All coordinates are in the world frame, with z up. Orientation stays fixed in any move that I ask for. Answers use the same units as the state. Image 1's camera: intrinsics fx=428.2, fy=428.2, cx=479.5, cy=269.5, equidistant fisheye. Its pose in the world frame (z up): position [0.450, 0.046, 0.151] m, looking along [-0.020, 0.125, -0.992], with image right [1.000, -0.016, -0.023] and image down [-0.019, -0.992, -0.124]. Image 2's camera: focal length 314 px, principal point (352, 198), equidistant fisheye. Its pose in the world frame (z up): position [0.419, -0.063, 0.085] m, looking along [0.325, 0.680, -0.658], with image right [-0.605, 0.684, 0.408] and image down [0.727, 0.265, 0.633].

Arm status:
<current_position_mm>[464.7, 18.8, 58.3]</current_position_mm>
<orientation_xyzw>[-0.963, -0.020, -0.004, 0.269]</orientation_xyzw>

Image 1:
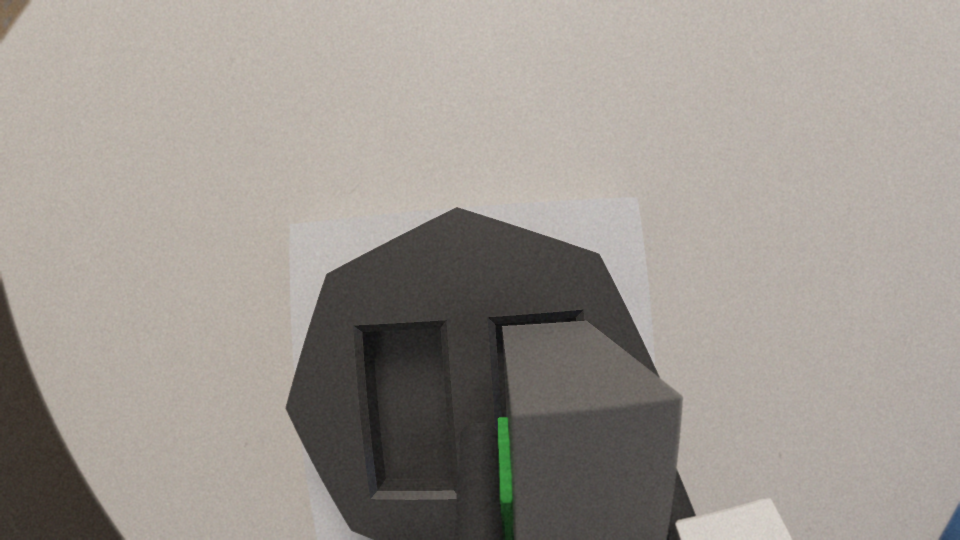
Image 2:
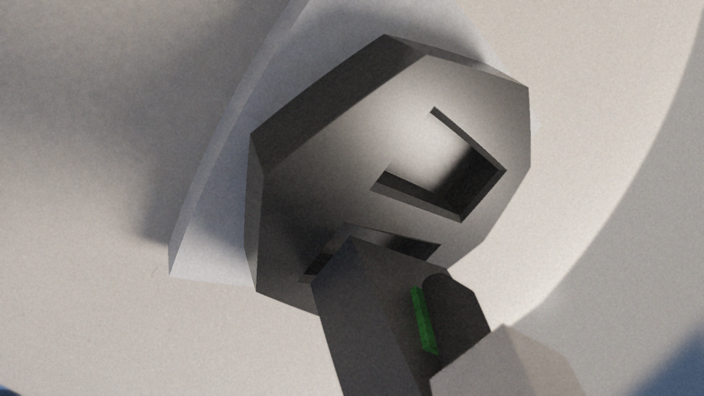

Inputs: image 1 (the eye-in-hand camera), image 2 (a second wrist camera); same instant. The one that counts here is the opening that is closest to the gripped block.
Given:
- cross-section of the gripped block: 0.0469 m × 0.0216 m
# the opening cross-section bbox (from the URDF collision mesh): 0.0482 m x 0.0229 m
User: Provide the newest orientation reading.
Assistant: [-0.963, -0.020, -0.004, 0.269]
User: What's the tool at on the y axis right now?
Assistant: 18.8
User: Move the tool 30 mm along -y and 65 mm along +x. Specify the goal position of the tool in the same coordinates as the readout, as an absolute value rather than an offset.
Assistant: [529.7, -11.2, 58.3]
